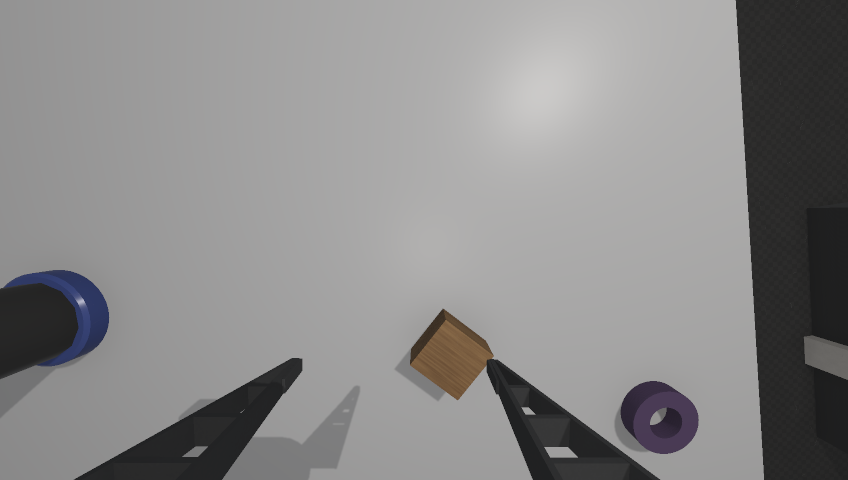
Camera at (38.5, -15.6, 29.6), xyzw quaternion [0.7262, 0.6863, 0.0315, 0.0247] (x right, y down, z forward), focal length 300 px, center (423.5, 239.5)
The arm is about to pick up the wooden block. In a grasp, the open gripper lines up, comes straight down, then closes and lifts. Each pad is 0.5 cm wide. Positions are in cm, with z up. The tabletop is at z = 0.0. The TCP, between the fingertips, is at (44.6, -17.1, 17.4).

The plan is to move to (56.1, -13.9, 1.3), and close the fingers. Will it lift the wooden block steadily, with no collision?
No.

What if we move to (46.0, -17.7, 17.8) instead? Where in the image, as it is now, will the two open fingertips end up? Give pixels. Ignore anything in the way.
(285, 401) and (473, 401)

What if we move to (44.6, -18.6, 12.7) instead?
(308, 325) and (442, 326)

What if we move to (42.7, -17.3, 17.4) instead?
(292, 320) and (478, 322)

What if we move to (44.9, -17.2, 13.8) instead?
(325, 335) and (468, 336)
